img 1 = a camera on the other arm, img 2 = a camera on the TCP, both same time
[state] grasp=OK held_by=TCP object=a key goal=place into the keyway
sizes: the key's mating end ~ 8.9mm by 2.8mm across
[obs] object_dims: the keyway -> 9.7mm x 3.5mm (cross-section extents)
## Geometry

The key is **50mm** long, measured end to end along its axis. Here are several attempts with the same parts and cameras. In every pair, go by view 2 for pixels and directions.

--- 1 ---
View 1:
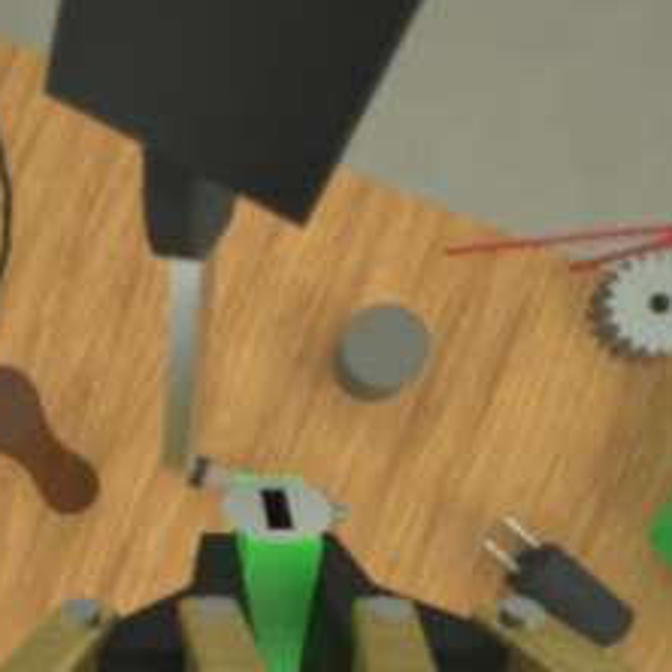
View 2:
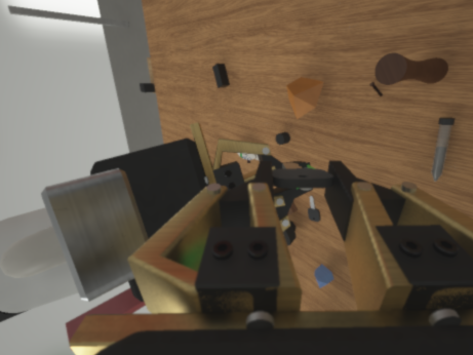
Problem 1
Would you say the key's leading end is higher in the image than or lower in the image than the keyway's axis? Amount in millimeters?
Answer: higher, 11 mm
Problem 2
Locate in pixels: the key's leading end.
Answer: (289, 165)
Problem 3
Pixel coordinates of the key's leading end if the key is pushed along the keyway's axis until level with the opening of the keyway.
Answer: (287, 163)

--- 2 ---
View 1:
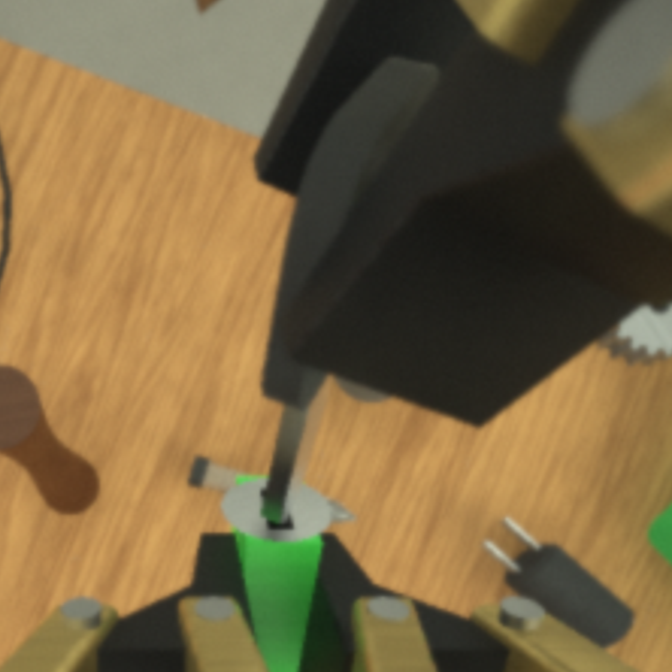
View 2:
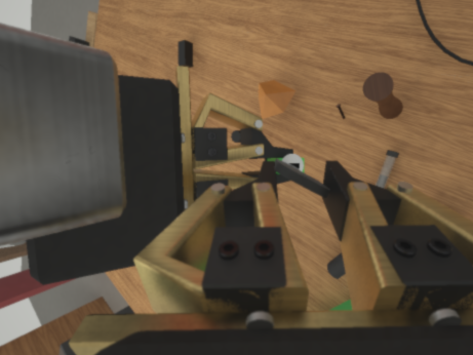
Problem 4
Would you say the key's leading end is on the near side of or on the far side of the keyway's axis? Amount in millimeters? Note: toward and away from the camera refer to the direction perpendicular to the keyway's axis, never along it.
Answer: near side, 2 mm
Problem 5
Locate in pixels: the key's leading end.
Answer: (290, 166)
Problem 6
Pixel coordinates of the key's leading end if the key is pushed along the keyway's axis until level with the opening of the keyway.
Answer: (289, 166)

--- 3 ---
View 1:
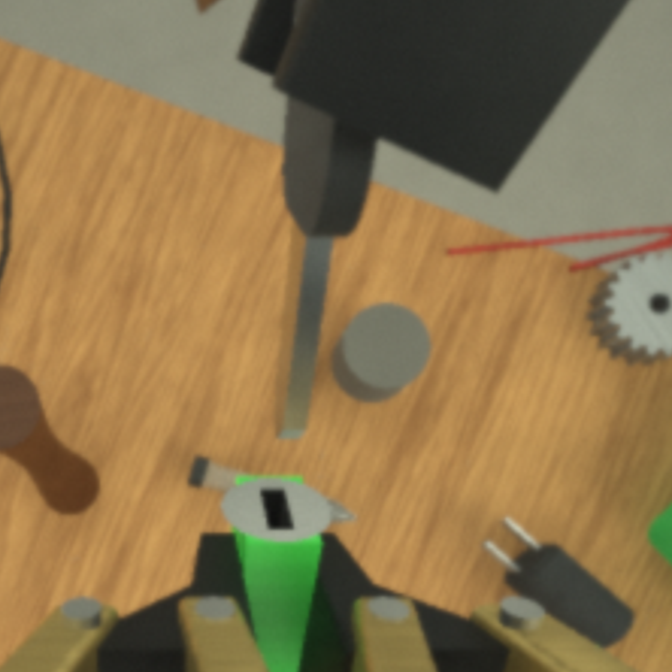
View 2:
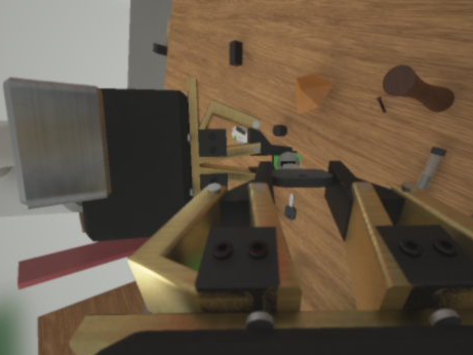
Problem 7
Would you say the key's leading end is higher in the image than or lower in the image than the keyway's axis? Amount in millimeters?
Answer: 0 mm
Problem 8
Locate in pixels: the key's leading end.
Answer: (290, 166)
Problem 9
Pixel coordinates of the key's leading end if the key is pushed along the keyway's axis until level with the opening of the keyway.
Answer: (288, 163)
